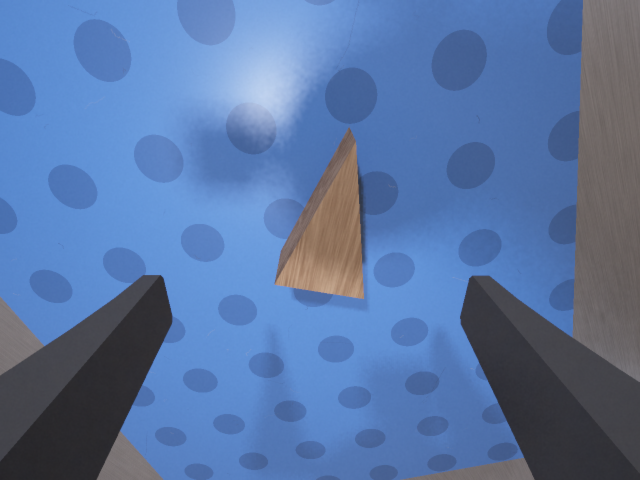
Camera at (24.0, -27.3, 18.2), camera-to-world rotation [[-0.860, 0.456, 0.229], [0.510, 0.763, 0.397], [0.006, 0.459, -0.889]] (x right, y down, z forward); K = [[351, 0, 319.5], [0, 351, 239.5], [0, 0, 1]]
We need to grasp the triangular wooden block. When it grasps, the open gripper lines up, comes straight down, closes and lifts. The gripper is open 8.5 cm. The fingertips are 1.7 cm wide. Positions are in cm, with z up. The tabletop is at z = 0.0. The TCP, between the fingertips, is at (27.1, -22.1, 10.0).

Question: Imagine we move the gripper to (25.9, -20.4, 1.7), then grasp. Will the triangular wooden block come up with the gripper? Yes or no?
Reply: Yes

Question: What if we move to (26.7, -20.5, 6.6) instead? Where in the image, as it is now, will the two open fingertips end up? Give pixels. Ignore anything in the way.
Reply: (237, 266) and (456, 267)

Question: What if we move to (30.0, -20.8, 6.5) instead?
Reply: (168, 297) and (376, 297)
